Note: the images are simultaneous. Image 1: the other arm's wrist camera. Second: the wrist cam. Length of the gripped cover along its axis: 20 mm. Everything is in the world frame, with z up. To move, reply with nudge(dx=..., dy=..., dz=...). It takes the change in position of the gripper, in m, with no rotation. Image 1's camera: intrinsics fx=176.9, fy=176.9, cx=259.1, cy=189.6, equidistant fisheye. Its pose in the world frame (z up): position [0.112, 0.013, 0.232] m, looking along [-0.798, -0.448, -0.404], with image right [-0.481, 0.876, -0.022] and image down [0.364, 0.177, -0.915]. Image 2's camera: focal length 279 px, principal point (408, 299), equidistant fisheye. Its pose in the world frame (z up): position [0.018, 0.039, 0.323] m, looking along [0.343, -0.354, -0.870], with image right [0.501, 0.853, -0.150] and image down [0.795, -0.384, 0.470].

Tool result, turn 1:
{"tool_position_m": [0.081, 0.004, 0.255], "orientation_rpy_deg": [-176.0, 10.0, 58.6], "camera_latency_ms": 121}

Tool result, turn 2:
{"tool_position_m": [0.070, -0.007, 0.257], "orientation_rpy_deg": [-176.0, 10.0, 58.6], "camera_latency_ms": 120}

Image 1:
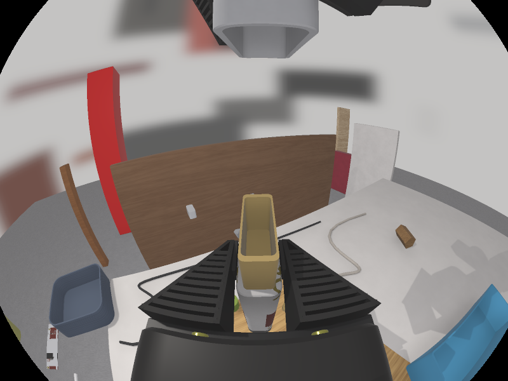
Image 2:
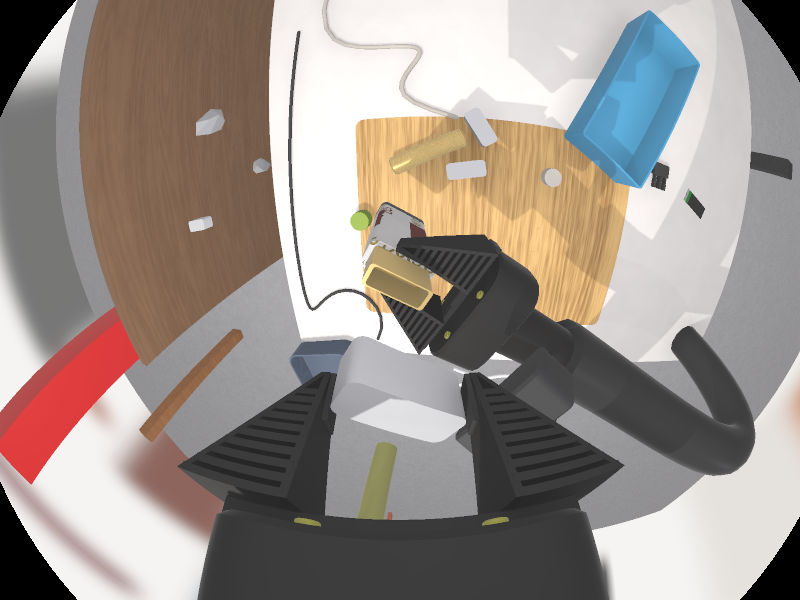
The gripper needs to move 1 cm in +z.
nudge(dx=0.000, dy=0.000, dz=0.010)
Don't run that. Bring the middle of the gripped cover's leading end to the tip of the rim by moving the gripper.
nudge(dx=-0.009, dy=-0.009, dz=-0.059)
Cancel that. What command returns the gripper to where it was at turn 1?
nudge(dx=0.011, dy=0.011, dz=-0.002)
